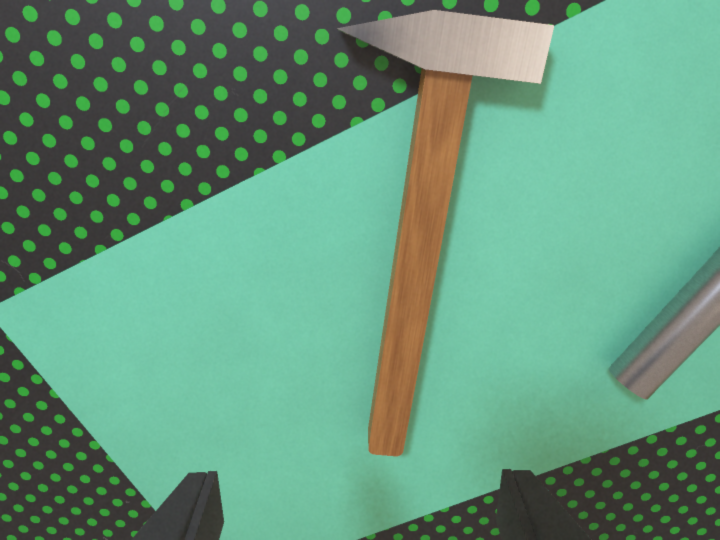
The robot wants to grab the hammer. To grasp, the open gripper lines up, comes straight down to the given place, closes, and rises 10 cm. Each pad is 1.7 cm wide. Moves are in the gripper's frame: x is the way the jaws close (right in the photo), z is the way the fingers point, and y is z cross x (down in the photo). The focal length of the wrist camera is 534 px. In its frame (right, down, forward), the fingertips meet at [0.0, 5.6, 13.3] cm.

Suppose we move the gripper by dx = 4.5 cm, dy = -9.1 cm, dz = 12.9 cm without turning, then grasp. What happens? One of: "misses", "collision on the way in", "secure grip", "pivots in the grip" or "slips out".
secure grip
